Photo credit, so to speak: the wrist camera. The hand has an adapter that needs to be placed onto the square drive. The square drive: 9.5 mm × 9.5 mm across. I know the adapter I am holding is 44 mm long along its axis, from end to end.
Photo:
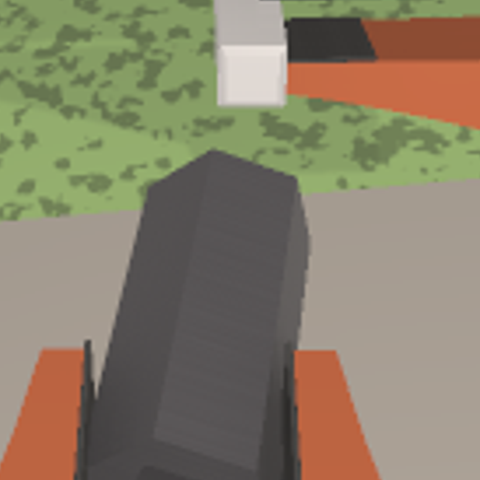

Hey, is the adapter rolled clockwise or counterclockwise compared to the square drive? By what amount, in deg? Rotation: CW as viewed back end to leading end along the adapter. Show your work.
Across its leading end, its midline runs from [153, 186] to [305, 238]
Matched to the square drive, that would run from [150, 205] to [311, 219]
So it's rolled about 19° clockwise
Answer: Clockwise, 19°
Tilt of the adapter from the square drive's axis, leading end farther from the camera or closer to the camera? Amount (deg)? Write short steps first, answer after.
Leading end at [230, 212]
30 mm back along its center line: [196, 398]
If it were straight, that would be at [236, 353]
The difference has a component of 49.1 px farther from the camera
At about 7.55 px/mm, that's 49.1 / 7.55 = 6.5 mm
Its back end leans asin(6.5 / 30) = 13° that way, so its leading end points closer to the camera
Answer: Closer, 13°
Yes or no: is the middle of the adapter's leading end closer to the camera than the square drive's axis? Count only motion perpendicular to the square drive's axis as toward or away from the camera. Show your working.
Leading end at [230, 212], square drive at [252, 79]
Gap along the axis ≈ 25.8 mm
Pushed straight on, it lands at [226, 121]
Its miss has a component of 39.2 px farther from the camera
Scale that way ≈ 6.52 px/mm
Offset = 39.2 / 6.52 = 6.0 mm
Answer: No
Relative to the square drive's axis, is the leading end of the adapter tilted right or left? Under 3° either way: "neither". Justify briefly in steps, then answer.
Leading end at [230, 212]
30 mm back along its center line: [196, 398]
If it were straight, that would be at [236, 353]
The difference has a component of 44.7 px left
At about 9.29 px/mm, that's 44.7 / 9.29 = 4.8 mm
Its back end leans asin(4.8 / 30) = 9° that way, so its leading end points right
Answer: Right
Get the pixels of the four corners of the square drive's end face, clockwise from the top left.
[224, 53], [282, 53], [280, 105], [223, 105]
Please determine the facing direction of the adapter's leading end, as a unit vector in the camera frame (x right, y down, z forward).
[0.16, -0.67, 0.72]
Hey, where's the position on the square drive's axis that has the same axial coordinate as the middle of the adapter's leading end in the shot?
[260, 167]
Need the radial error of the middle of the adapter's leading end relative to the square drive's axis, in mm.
7.2 mm
